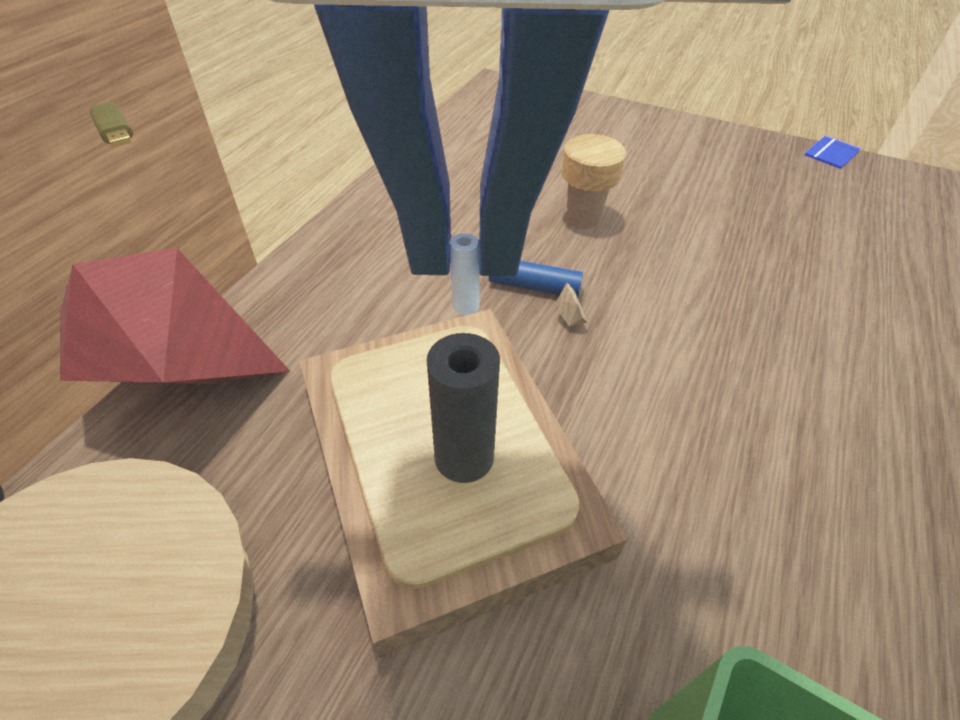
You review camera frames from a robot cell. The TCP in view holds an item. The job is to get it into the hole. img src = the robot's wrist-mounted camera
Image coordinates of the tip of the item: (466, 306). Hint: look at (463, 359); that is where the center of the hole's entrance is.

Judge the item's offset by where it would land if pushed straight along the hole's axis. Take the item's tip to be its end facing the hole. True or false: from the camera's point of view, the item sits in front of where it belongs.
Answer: False

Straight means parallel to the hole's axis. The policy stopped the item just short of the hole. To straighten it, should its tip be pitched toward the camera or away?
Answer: Its tip should be pitched away from the camera.

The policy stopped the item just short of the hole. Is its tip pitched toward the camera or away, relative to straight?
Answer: Its tip is pitched toward the camera.
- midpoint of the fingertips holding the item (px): (464, 257)
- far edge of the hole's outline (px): (463, 347)
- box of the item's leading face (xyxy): [452, 297, 479, 315]
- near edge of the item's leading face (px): (466, 315)
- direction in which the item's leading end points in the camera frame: [0.00, 0.68, 0.73]
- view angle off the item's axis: 49°
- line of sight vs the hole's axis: 41°
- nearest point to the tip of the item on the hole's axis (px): (463, 329)
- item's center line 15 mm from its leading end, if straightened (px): (465, 263)
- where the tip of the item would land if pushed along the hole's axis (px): (466, 335)
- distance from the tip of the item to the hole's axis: 9.1 mm
